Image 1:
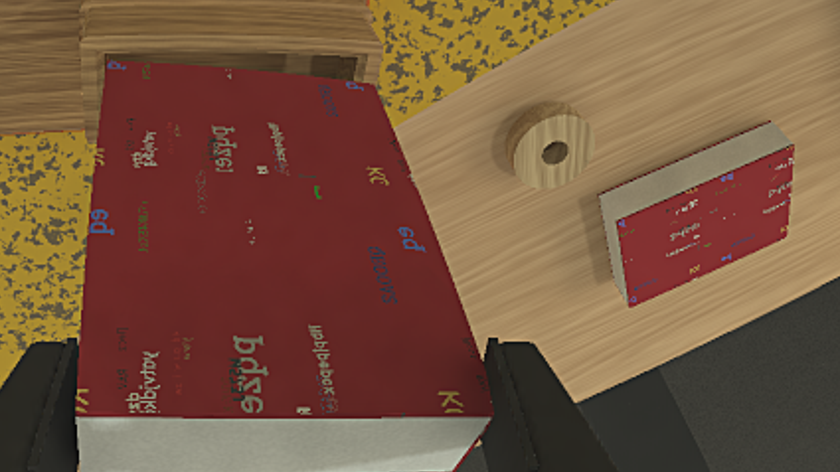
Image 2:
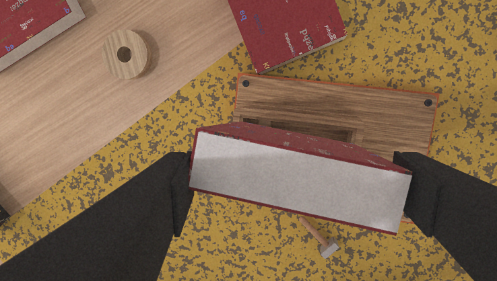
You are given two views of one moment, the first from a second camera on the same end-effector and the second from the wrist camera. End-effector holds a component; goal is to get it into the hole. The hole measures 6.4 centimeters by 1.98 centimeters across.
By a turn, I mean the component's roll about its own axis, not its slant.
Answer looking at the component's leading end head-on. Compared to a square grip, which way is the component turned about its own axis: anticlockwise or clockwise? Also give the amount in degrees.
11° anticlockwise

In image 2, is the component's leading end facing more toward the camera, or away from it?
away

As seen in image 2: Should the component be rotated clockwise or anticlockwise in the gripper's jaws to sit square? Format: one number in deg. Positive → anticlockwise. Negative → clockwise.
11
